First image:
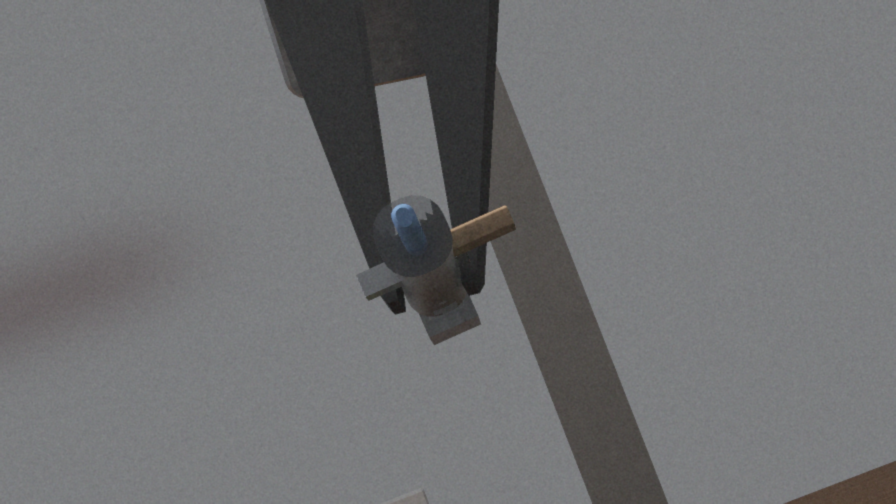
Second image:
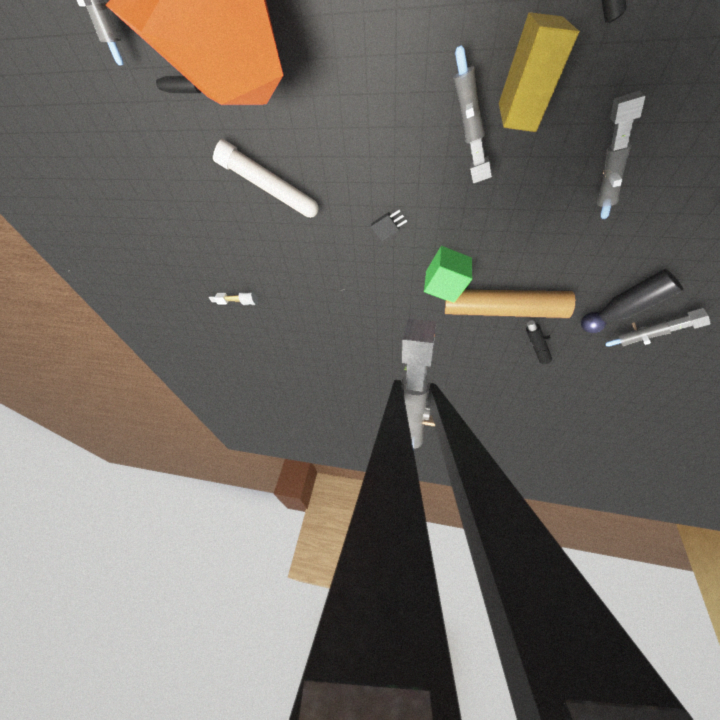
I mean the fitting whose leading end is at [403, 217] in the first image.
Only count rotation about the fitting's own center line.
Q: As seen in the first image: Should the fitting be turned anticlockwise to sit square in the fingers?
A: no
